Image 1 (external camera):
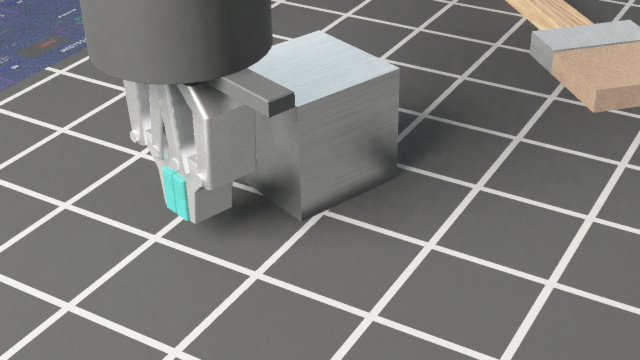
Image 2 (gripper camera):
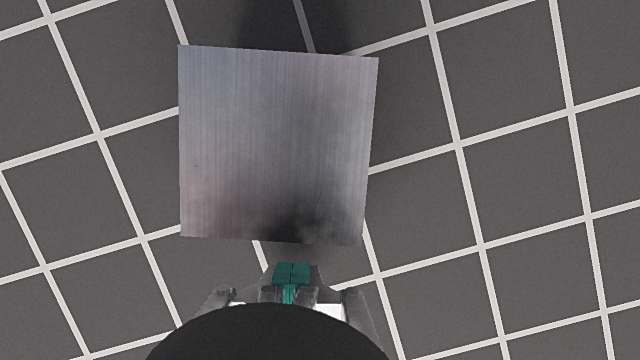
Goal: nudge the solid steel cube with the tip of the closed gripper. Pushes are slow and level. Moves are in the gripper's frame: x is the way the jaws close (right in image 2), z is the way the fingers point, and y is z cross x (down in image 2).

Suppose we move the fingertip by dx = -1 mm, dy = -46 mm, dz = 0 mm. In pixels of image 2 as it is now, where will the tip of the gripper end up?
(291, 176)

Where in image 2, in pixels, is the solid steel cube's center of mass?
(284, 143)

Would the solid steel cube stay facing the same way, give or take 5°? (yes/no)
yes
